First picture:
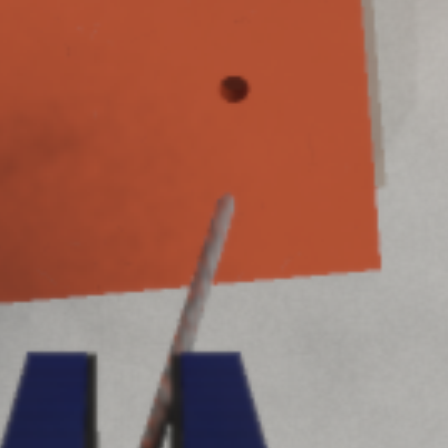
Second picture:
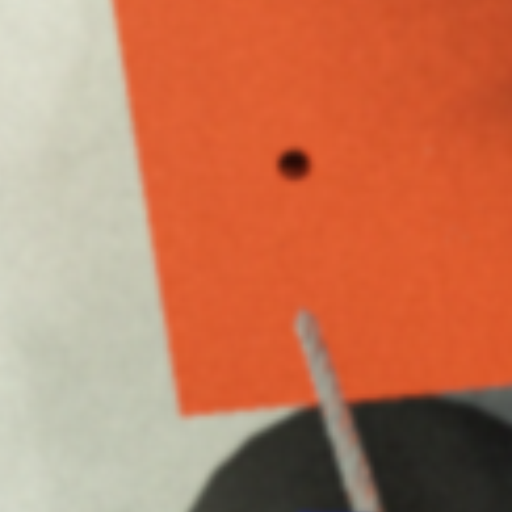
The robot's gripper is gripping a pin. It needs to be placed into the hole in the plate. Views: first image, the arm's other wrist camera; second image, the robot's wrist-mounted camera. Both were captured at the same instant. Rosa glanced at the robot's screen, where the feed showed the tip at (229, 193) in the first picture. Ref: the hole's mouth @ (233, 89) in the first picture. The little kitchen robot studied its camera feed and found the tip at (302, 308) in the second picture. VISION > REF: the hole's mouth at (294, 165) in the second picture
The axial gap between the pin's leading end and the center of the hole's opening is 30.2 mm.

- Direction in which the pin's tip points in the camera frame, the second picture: [-0.17, -0.51, 0.84]
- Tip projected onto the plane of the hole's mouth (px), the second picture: (298, 181)
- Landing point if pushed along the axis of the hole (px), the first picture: (230, 75)

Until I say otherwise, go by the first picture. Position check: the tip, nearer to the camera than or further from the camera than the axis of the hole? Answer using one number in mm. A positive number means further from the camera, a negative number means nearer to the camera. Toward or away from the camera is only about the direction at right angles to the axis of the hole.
-1.7
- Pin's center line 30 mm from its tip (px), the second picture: (361, 492)
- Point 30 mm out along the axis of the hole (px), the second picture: (297, 289)

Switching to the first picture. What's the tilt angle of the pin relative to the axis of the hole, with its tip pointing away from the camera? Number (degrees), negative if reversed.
1
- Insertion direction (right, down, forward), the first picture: [0.05, -0.52, 0.85]

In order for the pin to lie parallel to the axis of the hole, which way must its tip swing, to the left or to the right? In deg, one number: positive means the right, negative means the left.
-7

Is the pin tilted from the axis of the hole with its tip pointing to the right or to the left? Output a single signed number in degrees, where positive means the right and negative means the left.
7

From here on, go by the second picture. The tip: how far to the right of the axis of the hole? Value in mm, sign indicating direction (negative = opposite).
0.3
